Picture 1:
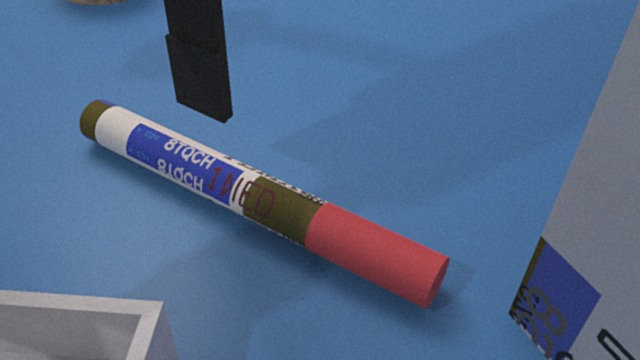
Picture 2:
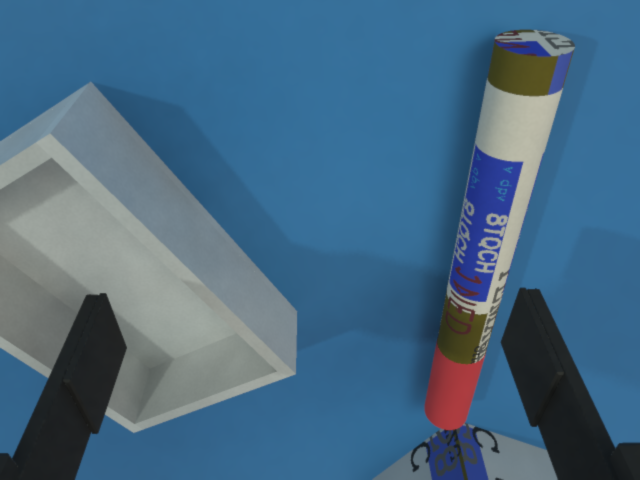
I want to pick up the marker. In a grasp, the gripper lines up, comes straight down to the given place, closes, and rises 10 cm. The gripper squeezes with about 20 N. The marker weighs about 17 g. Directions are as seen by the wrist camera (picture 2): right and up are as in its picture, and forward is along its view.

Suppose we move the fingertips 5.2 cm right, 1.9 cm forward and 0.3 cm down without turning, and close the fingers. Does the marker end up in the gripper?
No
